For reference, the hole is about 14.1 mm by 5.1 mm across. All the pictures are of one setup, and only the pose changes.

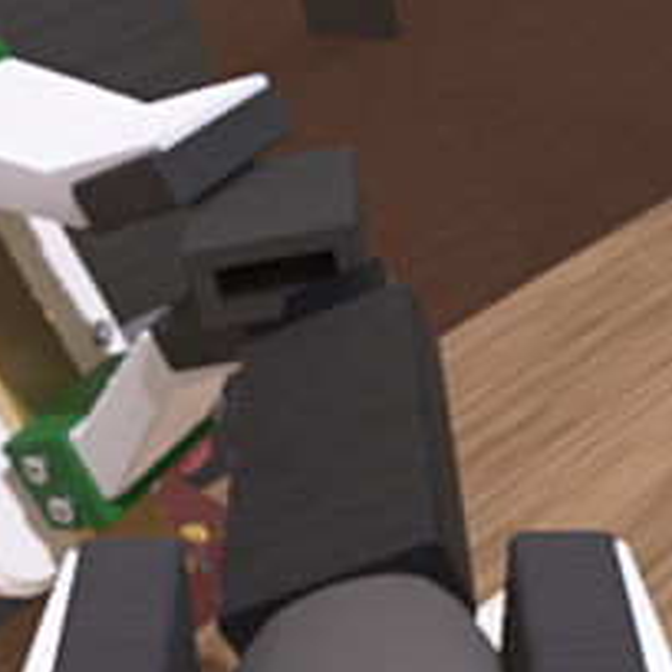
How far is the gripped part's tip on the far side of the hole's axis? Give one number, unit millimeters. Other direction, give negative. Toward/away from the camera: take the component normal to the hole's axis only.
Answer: +0.8
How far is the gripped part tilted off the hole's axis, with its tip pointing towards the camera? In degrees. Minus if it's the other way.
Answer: 0.0
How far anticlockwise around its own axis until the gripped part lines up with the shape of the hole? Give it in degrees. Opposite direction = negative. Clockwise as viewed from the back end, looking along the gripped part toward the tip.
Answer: -14.9
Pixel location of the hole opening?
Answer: (276, 277)

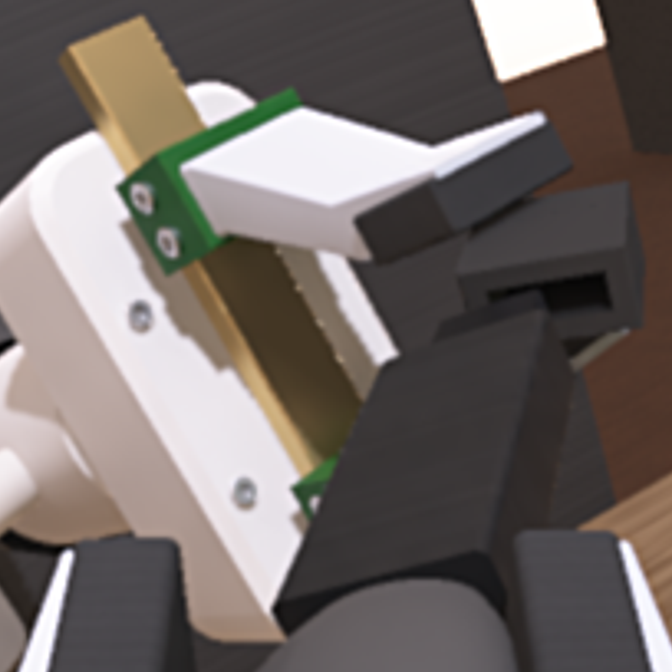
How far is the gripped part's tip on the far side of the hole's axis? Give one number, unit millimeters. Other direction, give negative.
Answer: +2.7
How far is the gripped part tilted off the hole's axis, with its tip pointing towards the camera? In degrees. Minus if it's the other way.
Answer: +2.1
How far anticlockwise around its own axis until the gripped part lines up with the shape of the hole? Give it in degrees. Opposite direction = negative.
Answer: -9.4
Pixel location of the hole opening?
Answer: (549, 300)
